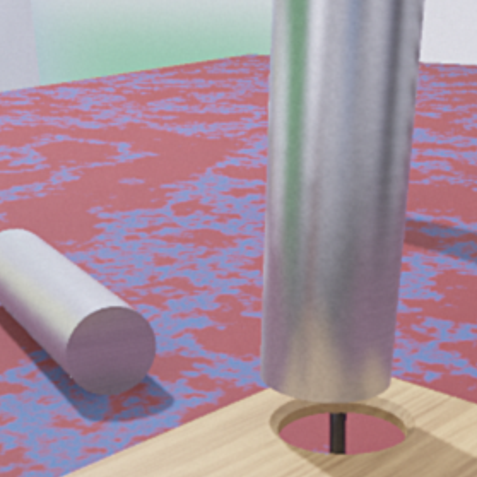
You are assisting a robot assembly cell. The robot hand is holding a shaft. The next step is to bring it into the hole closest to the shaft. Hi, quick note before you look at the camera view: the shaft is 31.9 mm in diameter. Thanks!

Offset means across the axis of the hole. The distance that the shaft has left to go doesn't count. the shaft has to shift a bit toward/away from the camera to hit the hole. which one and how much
toward, 1.6 mm

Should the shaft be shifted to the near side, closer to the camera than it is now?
Yes

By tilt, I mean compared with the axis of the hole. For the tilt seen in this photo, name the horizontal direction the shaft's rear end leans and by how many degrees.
Right, 2.8°

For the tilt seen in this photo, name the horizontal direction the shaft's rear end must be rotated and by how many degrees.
Left, 2.8°

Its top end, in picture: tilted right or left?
right

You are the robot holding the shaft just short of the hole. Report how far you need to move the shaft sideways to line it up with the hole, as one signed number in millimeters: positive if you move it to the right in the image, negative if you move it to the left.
+4.2 mm

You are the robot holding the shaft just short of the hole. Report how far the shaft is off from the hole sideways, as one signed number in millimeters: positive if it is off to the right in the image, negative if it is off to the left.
-4.2 mm

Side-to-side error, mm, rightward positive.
-4.2 mm
